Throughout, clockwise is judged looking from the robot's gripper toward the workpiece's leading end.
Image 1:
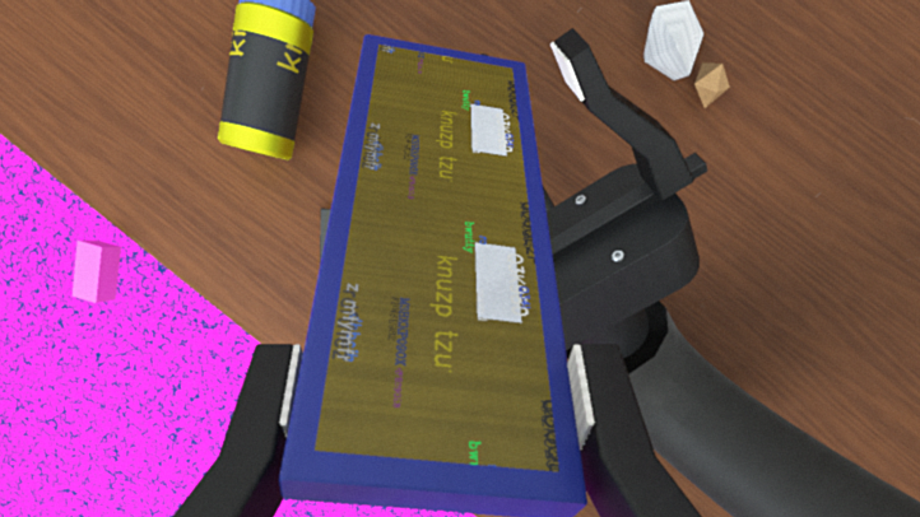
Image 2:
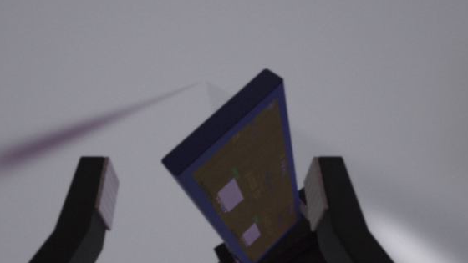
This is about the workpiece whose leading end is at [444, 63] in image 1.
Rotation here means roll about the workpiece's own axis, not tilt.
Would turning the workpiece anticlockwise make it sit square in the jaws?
yes
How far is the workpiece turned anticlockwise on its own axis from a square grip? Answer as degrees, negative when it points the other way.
-10
